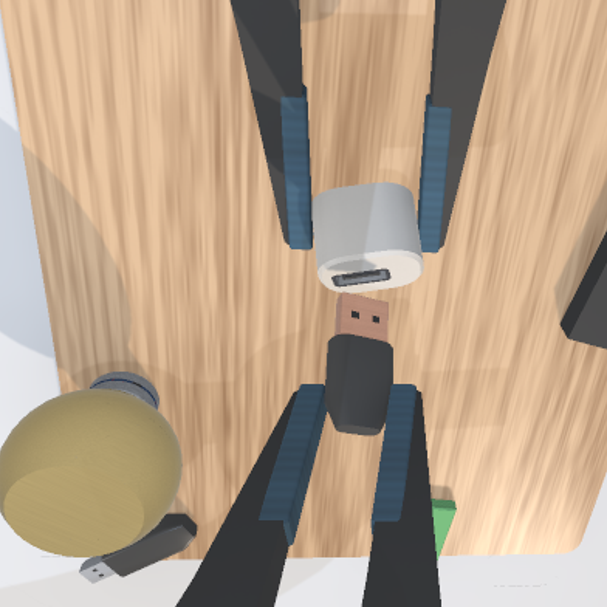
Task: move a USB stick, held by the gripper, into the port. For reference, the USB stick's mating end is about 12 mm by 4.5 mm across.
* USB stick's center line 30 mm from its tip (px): (358, 414)

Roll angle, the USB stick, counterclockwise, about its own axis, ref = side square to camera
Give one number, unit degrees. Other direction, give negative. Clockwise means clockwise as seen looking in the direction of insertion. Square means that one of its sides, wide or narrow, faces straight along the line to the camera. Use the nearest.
-21

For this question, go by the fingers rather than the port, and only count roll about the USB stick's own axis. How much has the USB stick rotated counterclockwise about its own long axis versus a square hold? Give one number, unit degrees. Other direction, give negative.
-30

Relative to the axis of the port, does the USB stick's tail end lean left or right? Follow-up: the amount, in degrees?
left, 8°

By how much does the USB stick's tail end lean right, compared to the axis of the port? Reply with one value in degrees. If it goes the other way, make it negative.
-8
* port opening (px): (361, 277)

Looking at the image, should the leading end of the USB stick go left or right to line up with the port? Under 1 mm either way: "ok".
ok
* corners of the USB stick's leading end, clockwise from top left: (342, 290), (389, 302), (381, 310), (336, 299)

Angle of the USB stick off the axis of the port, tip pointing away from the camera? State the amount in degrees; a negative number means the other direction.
7

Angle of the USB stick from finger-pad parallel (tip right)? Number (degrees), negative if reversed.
-2
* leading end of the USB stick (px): (362, 300)

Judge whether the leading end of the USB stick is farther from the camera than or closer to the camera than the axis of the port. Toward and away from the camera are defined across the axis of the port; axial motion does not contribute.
closer

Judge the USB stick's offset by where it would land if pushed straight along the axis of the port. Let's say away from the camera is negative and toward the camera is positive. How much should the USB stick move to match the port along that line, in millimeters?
-3.7 mm

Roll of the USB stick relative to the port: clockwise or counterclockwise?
clockwise
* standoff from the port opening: 7.9 mm
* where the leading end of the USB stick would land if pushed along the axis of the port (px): (359, 271)
